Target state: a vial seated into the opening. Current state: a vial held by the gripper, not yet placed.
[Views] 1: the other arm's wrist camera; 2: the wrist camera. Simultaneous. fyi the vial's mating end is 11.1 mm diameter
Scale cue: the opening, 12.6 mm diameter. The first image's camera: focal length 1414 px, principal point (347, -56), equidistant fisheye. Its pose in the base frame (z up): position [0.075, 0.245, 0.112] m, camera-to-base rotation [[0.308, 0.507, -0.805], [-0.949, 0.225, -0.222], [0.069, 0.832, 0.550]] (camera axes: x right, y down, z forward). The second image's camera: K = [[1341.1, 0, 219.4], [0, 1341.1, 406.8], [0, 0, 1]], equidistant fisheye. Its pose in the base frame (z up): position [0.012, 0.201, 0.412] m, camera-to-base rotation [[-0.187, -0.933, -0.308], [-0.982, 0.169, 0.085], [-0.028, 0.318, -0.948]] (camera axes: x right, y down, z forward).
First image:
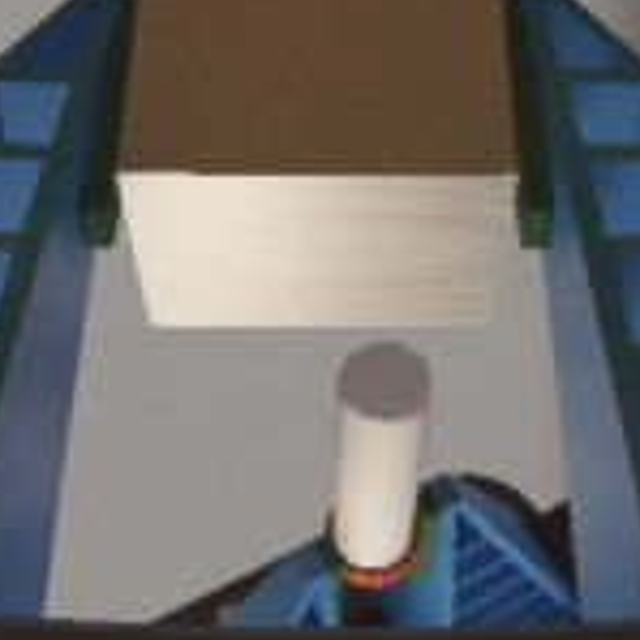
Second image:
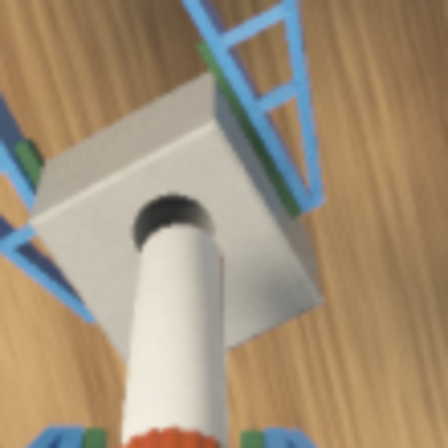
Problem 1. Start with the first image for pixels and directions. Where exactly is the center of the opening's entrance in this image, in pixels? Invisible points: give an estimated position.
(344, 223)
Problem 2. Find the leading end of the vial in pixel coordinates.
(386, 380)
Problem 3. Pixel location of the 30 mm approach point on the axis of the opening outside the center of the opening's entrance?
(344, 360)
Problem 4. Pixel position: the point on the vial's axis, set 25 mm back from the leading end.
(378, 464)
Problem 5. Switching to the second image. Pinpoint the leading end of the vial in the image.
(181, 260)
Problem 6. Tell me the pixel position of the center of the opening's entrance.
(173, 232)
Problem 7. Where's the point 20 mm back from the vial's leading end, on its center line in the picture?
(178, 333)
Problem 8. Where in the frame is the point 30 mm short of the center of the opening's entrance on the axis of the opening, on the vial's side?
(170, 324)
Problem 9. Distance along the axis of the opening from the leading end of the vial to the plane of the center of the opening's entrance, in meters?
0.0249 m
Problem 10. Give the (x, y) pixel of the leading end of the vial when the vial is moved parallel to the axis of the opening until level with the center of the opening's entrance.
(183, 190)
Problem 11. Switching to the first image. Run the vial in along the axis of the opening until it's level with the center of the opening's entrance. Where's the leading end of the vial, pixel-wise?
(392, 268)
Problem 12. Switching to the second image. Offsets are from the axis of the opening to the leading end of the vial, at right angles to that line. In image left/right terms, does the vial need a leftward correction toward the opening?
Yes
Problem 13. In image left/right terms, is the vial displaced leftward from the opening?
No
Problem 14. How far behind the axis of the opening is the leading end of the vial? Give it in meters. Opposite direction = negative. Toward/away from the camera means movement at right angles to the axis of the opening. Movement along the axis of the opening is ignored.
-0.0070
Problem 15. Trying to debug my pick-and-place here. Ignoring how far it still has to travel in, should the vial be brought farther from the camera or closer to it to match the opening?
Farther
